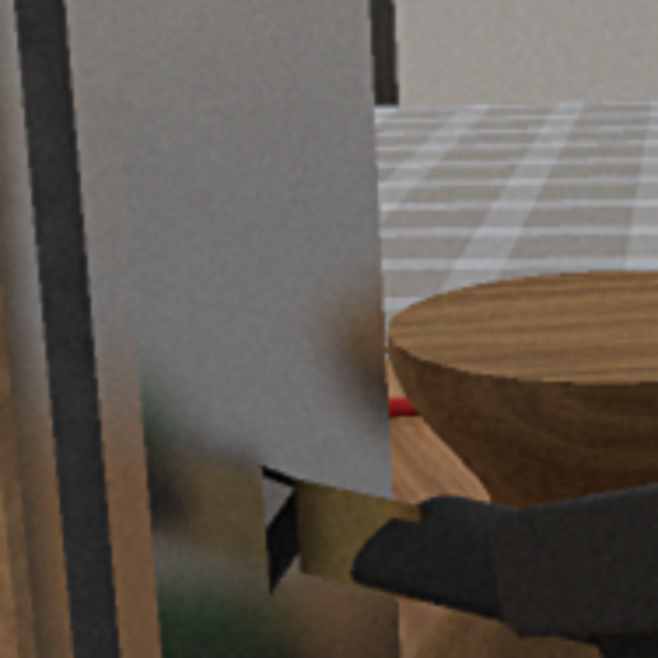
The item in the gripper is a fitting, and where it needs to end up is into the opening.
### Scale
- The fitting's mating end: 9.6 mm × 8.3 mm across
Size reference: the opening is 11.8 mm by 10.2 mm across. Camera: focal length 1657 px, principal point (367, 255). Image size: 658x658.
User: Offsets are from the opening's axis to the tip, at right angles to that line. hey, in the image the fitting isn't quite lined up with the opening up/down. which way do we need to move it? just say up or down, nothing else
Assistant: down

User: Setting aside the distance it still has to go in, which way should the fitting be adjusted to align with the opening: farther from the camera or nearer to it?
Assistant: Nearer

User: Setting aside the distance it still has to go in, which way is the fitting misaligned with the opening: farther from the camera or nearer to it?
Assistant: Farther
